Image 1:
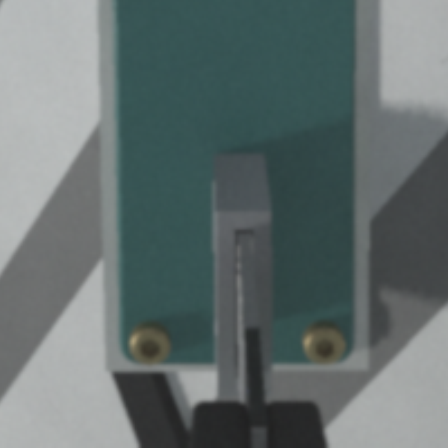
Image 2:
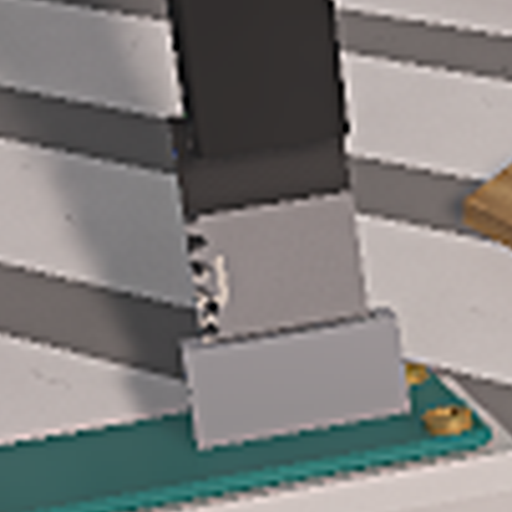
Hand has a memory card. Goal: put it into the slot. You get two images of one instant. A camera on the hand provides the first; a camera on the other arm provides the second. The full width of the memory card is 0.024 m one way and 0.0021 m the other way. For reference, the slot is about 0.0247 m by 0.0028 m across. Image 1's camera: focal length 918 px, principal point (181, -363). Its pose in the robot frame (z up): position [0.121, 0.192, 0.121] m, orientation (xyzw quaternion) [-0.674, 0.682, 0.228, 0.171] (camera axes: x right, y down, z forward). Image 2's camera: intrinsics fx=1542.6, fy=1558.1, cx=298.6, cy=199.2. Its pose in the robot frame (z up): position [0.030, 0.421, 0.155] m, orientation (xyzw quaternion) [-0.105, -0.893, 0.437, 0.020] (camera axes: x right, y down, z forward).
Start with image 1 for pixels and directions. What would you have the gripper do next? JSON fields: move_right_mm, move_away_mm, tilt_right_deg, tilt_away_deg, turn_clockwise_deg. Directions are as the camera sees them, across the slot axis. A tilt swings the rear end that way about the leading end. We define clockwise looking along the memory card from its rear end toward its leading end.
{"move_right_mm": 0.0, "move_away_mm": 0.2, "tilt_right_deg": 0, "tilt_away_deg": 0, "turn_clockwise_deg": 0}
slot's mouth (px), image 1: (244, 304)
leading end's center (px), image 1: (244, 304)
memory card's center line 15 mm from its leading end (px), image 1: (250, 391)
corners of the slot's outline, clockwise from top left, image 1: (234, 229), (252, 229), (253, 378), (235, 378)
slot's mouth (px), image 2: (287, 328)
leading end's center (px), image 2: (286, 327)
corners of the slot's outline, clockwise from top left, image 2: (201, 341), (370, 312), (373, 315), (202, 344)
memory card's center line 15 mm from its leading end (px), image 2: (270, 223)
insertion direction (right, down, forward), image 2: [0.14, 0.98, 0.11]
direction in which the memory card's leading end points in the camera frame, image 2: [0.15, 0.98, 0.11]
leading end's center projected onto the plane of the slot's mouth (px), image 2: (286, 328)
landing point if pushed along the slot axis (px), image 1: (244, 303)
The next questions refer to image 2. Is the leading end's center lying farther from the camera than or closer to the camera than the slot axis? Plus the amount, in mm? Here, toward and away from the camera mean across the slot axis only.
0.0 mm
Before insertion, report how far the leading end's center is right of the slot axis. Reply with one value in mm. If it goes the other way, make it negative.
-0.2
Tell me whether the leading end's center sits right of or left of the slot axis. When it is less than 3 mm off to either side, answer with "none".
none
